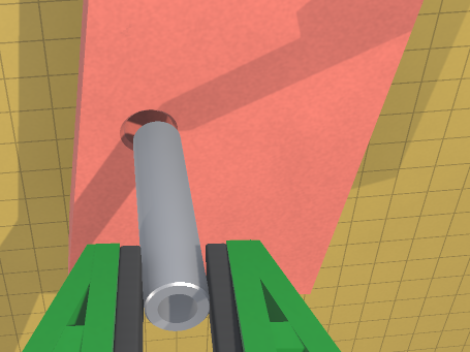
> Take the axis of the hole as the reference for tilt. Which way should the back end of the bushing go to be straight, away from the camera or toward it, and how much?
Away from the camera, 8 degrees.
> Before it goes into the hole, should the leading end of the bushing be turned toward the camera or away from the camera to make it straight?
toward
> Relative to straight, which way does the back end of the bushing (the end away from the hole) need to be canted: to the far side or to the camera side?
Far side
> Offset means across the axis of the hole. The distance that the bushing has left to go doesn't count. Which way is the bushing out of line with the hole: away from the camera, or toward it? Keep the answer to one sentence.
It is out of line toward the camera.
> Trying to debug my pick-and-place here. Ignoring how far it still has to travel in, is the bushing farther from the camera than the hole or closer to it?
Closer
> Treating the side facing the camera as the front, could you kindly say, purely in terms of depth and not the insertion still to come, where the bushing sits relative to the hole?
In front of it
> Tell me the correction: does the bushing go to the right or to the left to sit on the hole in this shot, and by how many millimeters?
To the left, 1 millimeter
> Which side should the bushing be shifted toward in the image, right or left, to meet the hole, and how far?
Left, 1 mm
